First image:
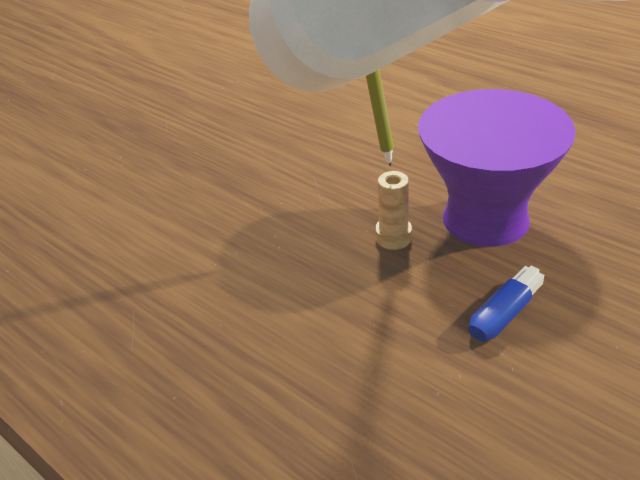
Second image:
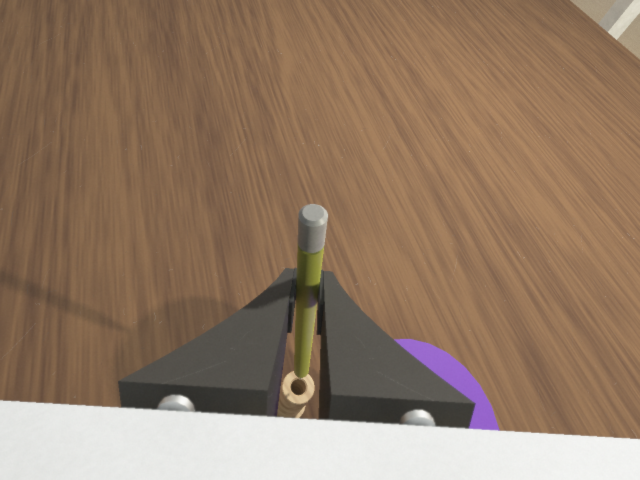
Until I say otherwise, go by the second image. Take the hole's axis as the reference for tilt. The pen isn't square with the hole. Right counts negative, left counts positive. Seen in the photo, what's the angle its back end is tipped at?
9°
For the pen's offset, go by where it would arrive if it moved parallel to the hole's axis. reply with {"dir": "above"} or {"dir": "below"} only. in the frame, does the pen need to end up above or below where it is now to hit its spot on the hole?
{"dir": "below"}
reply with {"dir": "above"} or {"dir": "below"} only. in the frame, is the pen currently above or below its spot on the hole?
{"dir": "above"}
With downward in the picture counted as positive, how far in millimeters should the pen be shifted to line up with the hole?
+1.9 mm
